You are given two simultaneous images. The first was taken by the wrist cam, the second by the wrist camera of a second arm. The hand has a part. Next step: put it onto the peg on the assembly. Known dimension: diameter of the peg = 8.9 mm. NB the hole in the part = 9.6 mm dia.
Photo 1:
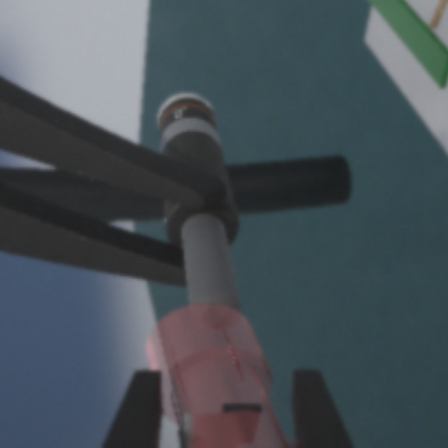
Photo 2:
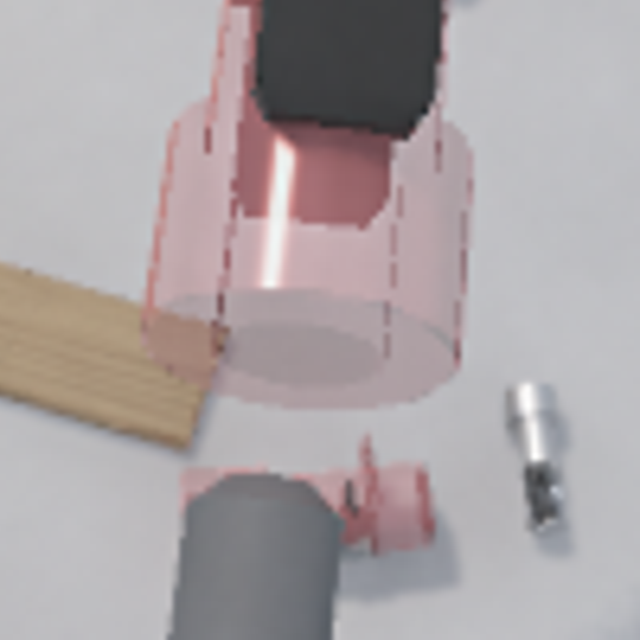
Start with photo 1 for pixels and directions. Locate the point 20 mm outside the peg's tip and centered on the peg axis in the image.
(228, 388)
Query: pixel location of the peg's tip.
(216, 318)
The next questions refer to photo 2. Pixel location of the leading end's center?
(299, 355)
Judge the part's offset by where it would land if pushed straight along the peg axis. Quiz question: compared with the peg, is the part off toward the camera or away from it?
Toward it
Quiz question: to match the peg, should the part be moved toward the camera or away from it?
Away from it
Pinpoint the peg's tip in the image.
(268, 483)
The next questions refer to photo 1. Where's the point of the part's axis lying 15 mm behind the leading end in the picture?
(218, 399)
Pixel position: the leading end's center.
(199, 344)
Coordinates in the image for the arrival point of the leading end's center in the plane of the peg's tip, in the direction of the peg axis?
(197, 322)
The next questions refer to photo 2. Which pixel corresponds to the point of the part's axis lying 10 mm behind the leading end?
(316, 199)
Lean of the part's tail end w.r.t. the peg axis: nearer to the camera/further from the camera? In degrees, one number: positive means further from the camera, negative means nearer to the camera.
7
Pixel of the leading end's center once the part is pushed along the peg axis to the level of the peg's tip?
(286, 471)
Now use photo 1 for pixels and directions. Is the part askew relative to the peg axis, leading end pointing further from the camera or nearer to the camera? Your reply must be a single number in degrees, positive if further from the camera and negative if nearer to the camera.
-1
